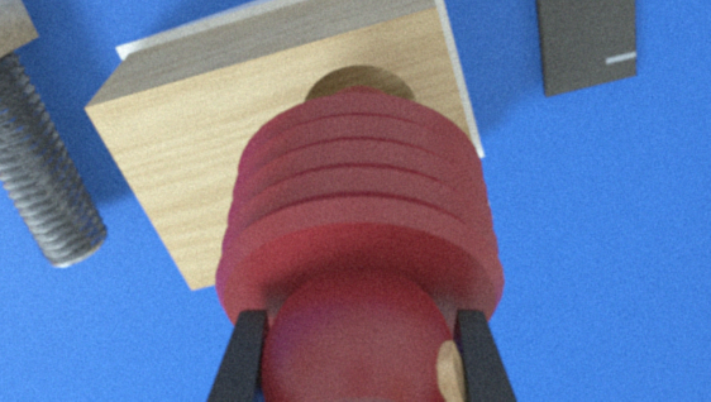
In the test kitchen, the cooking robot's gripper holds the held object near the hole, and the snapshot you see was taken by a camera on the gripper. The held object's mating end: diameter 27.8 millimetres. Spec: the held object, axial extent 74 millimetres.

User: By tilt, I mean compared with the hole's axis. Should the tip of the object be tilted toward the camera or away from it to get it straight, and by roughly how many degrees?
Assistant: Away from the camera, 12°
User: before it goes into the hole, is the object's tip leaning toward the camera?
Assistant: yes
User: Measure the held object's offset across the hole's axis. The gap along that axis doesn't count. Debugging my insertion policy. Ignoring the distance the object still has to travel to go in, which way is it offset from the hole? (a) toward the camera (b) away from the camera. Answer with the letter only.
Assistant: a
